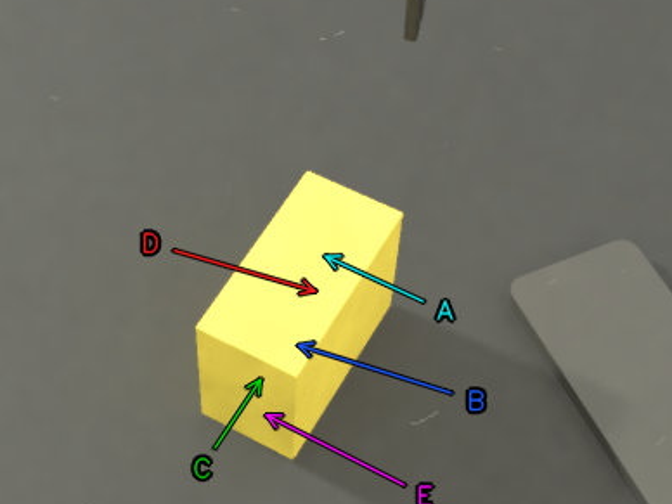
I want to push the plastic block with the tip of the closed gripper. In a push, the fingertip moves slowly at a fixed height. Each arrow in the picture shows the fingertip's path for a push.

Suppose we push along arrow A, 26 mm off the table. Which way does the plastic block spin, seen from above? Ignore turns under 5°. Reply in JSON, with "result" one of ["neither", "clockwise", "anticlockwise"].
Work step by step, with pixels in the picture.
The push goes from (423, 301) to (325, 256).
In the picture, it goes mostly left.
The center of mass is at (300, 315). Projected to the push's height, it's at (299, 325).
The push's line passes above the center of mass.
Pushing left, above the center of mass, turns it counterclockwise.
Answer: {"result": "anticlockwise"}
